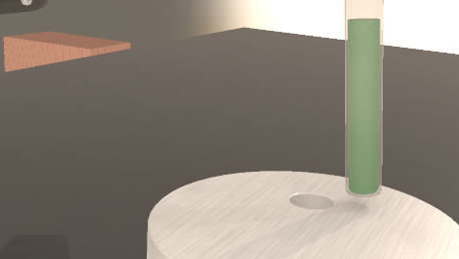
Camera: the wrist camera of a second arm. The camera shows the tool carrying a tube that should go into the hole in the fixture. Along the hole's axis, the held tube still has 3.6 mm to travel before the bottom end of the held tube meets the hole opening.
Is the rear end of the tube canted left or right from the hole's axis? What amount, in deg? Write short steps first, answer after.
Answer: Tip at (363, 192)
50 mm back along its center line: (363, 31)
If it were straight, that would be at (383, 32)
The difference has a component of 19.4 px left
At about 3.42 px/mm, that's 19.4 / 3.42 = 5.7 mm
Its rear end leans asin(5.7 / 50) = 7° that way, so its tip points right
=> left, 7°
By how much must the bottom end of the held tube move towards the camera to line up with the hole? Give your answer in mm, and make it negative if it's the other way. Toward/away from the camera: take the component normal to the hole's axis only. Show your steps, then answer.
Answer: Tip at (363, 192), hole at (311, 200)
Gap along the axis ≈ 3.6 mm
Pushed straight in, it lands at (362, 202)
Its miss has a component of 3.7 px away from the camera
Scale that way ≈ 1.13 px/mm
Offset = 3.7 / 1.13 = 3.3 mm
=> 3.3
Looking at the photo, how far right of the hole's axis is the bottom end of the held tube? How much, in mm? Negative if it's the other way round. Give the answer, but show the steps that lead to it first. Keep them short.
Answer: Tip at (363, 192), hole at (311, 200)
Gap along the axis ≈ 3.6 mm
Pushed straight in, it lands at (362, 202)
Its miss has a component of 50.6 px right
Scale that way ≈ 3.19 px/mm
Offset = 50.6 / 3.19 = 15.9 mm
=> 15.9
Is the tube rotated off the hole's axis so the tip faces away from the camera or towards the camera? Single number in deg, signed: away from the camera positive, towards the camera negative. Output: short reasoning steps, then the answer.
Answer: If it were straight, the tube would be seen about 70° from end-on
It's seen about 71° from end-on
Its rear end leans 71 - 70 = 1° away from the camera, so its tip points towards the camera
=> -1
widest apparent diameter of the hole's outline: 44 px
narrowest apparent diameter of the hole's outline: 16 px
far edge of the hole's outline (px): (313, 193)
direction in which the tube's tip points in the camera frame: [0.02, 0.97, 0.26]
